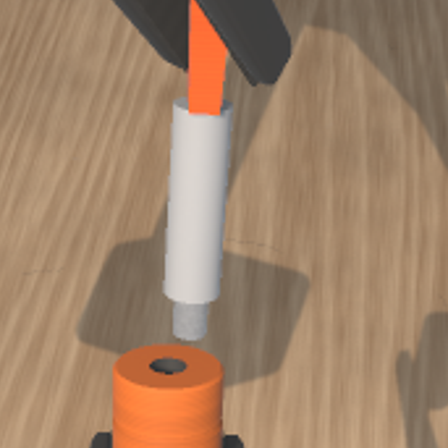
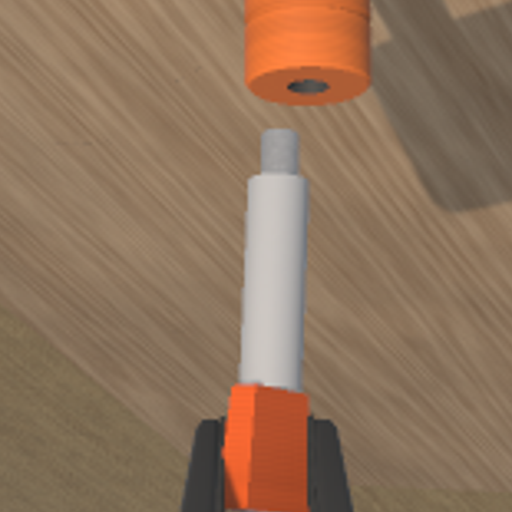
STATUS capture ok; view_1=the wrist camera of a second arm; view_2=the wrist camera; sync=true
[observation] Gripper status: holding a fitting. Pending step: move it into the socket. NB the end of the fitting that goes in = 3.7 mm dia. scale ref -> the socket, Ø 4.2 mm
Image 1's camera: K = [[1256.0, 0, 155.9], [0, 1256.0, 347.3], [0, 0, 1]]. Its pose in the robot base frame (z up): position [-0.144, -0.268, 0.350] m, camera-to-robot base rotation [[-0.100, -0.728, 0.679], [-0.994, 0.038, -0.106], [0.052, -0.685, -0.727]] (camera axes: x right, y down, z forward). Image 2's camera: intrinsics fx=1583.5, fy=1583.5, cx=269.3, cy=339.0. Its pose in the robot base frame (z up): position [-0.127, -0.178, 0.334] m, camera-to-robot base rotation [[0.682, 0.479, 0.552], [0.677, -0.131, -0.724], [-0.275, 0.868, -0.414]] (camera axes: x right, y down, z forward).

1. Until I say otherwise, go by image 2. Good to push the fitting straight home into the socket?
No. Tilt the fitting's rear end 3 deg to the right, pivoting on its tip. Shift the fitting 2.7 mm to the right. Then slide it straight in.
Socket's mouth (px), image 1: (168, 365)
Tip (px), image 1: (189, 333)
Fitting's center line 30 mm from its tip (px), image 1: (206, 53)
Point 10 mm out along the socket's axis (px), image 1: (169, 281)
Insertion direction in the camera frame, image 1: [-0.01, 0.91, 0.42]
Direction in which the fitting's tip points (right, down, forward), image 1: [-0.04, 0.90, 0.44]
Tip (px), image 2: (280, 134)
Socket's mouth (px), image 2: (308, 87)
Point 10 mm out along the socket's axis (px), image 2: (309, 186)
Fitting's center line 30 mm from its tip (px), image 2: (268, 442)
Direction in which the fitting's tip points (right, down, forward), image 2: [0.04, -0.98, 0.17]
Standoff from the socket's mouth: 4.7 mm
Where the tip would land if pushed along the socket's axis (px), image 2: (280, 87)
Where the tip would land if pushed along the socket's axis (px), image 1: (188, 372)
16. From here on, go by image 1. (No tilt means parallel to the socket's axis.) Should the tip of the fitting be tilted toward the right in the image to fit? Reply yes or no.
yes
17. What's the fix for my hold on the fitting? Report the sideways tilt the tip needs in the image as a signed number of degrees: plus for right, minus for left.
2°
